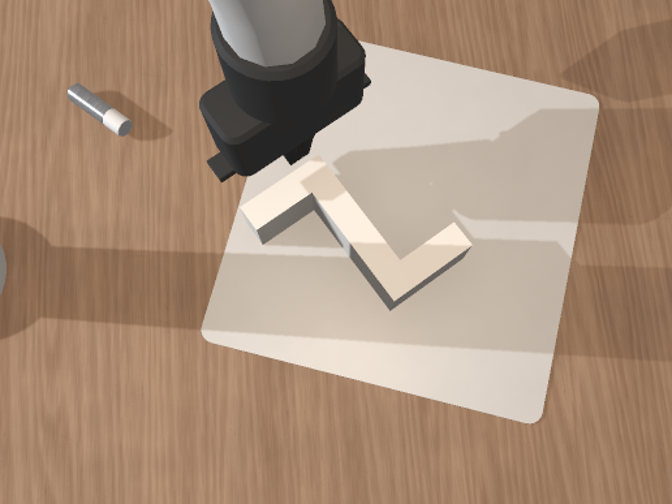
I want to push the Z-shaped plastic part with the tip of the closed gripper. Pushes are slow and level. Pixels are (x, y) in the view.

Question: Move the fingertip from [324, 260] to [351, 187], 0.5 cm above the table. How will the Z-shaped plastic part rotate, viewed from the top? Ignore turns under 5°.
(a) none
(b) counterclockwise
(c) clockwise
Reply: c
